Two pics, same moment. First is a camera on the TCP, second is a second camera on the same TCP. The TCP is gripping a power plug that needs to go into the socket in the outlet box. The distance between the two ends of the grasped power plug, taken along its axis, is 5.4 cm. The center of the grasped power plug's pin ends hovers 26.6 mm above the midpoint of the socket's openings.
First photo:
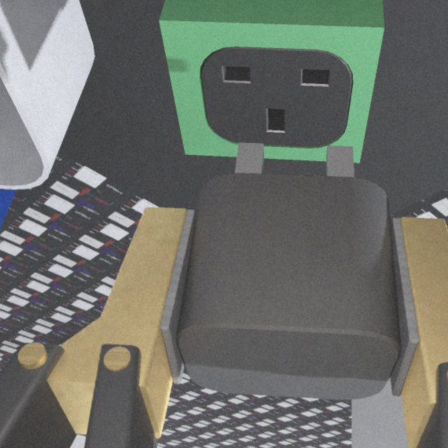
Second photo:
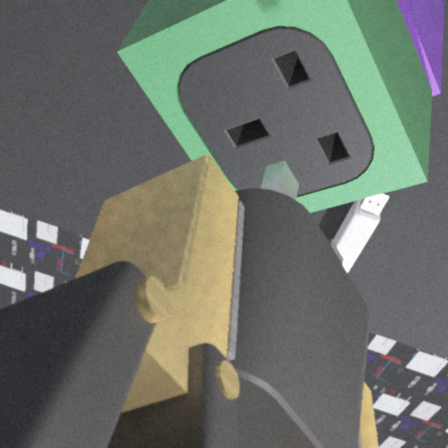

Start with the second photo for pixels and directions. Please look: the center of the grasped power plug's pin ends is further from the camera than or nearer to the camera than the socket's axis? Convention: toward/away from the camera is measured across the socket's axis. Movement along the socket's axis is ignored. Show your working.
The second photo: tip at (266, 224), socket at (275, 123)
The first photo: tip at (294, 173), socket at (275, 102)
Let g be the gap along the axis, d the offset away from the second photo's camera, and s the offset to the right in the second photo
s ≈ 4.0 mm
In the second photo it looks 20.2 mm out along the axis: 0.6 g + 0.8 d - 0.02 s = 20.2
In the first photo it looks 6.8 mm across the axis (right is positive): 0.82 d + 0.57 s = 6.8
Solving: g = 26.5 mm, d = 5.5 mm
Answer: Further
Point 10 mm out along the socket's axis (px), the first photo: (273, 126)
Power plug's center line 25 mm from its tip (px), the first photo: (291, 252)
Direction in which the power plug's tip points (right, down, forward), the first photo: [0.07, -0.82, 0.58]
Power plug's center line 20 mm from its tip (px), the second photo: (249, 295)
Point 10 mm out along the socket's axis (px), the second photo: (267, 150)
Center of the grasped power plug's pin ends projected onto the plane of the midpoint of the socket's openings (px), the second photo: (286, 147)
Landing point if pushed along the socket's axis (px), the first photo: (298, 104)

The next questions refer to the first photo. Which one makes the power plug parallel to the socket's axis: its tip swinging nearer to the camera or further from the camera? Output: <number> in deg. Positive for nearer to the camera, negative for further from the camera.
0
